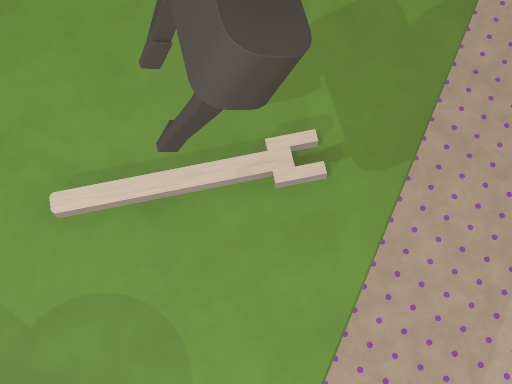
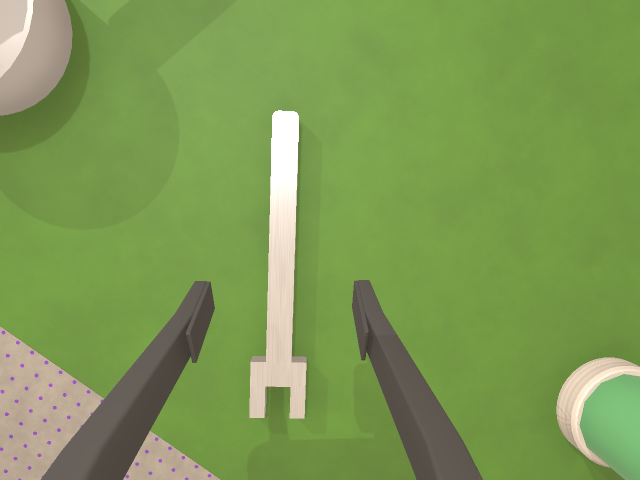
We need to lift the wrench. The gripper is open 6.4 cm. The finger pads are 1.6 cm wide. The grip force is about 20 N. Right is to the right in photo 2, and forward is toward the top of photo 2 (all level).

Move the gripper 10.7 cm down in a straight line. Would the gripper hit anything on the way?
No
